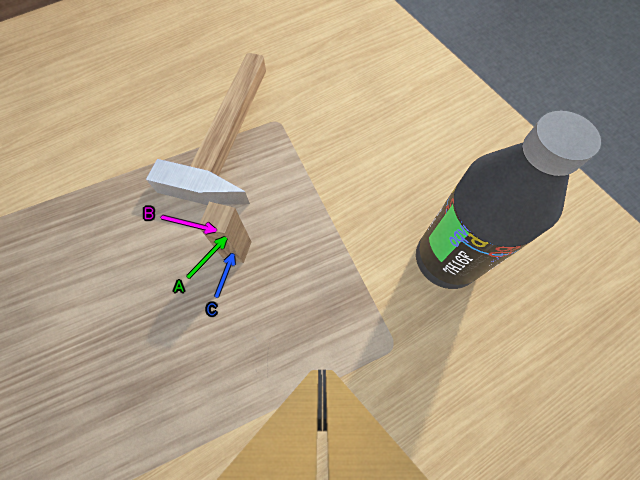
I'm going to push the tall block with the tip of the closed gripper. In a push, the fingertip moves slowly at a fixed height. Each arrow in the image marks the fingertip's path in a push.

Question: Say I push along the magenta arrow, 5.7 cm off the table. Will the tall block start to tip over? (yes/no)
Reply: yes
